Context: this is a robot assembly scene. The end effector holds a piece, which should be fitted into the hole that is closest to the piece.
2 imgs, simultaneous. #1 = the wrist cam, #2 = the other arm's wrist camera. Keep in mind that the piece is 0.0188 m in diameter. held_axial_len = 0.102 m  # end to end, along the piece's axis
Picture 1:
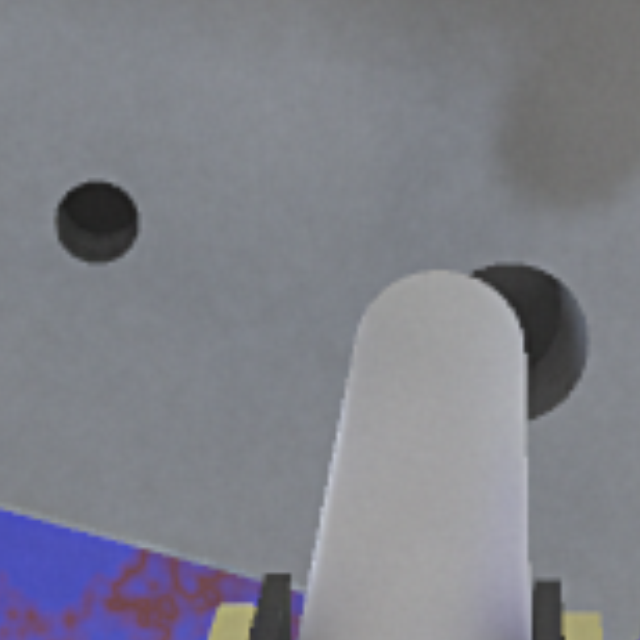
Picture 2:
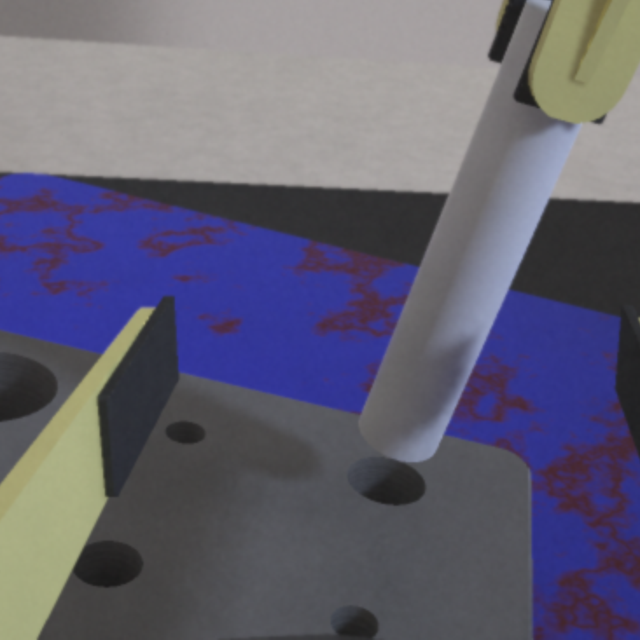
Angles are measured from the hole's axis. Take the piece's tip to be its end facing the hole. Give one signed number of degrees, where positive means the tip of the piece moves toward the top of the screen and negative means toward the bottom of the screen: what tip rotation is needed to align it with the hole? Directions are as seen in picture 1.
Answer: -6

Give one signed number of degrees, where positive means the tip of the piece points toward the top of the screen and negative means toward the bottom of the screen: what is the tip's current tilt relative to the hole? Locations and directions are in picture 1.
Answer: 6

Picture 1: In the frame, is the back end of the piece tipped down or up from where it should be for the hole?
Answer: down

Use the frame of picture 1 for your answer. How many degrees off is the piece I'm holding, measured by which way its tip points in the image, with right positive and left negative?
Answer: 7°

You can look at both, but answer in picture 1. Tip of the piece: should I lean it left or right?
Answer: Left.

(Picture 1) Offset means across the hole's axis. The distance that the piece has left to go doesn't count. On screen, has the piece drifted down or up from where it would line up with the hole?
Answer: Up

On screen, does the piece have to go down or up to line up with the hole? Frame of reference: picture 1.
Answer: Down

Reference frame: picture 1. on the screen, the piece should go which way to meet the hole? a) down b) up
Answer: a

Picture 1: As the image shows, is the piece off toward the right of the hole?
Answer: No

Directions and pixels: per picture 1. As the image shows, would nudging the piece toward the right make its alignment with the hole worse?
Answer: No

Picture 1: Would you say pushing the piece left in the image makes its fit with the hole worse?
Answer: Yes
